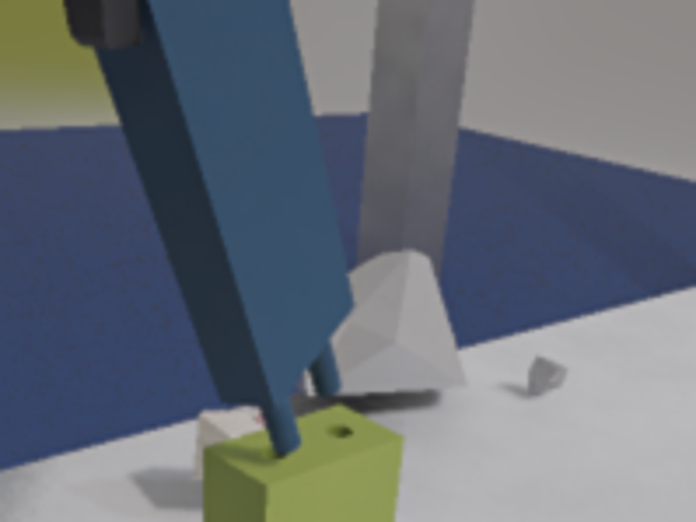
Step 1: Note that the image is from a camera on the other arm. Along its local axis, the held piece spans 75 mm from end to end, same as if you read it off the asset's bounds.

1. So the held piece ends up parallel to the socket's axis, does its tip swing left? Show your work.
Tip at (308, 418)
50 mm back along its center line: (230, 141)
If it were straight, that would be at (326, 113)
The difference has a component of 91.2 px left
At about 6.78 px/mm, that's 91.2 / 6.78 = 13.5 mm
Its top leans asin(13.5 / 50) = 16° that way, so its tip points right
Answer: yes
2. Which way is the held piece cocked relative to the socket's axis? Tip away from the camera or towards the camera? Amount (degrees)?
away, 14°
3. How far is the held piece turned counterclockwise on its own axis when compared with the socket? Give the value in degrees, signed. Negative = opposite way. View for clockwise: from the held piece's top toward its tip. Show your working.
Across its tip, its midline runs from (296, 416) to (321, 419)
Matched to the socket, that would run from (299, 413) to (318, 422)
So it's rolled about 19° counterclockwise
Answer: 19
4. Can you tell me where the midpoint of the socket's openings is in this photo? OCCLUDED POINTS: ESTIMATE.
(306, 441)
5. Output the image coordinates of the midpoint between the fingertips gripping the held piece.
(194, 31)
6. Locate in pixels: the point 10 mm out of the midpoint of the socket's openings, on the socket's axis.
(309, 391)
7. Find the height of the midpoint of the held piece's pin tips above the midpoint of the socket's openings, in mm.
6.1 mm
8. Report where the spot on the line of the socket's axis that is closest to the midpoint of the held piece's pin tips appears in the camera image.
(308, 411)
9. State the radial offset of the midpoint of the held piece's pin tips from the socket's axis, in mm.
3.0 mm
